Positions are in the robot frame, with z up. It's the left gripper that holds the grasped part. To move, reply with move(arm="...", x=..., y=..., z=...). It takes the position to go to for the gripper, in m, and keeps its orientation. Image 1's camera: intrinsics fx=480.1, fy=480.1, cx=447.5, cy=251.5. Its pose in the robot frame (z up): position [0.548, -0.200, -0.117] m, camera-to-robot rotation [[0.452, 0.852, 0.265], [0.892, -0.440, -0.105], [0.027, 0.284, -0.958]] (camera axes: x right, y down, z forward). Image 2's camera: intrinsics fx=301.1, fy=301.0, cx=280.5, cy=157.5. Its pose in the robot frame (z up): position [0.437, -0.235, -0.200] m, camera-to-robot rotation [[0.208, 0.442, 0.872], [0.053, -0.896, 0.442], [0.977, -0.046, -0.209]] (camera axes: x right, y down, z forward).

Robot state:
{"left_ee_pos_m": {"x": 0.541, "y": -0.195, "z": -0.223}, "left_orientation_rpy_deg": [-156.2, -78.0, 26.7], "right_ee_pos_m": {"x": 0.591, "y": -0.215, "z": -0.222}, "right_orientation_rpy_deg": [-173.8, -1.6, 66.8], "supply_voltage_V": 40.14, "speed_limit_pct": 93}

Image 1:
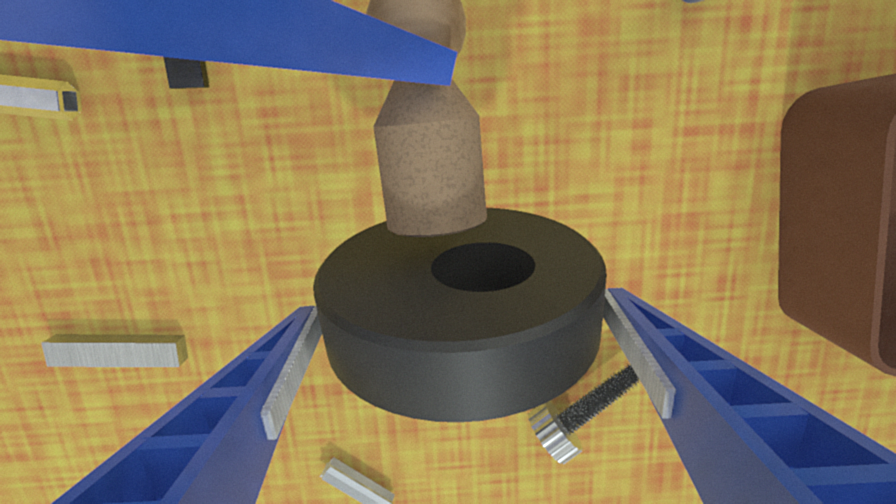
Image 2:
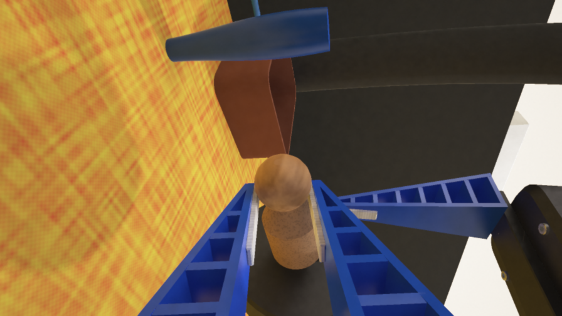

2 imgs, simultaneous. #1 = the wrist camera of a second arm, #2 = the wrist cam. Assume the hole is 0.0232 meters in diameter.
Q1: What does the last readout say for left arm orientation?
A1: [-156.2, -78.0, 26.7]
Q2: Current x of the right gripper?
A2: 0.591 m
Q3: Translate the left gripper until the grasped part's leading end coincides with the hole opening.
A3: move(arm="left", x=0.553, y=-0.190, z=-0.219)
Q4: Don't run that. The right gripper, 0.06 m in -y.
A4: move(arm="right", x=0.591, y=-0.275, z=-0.222)
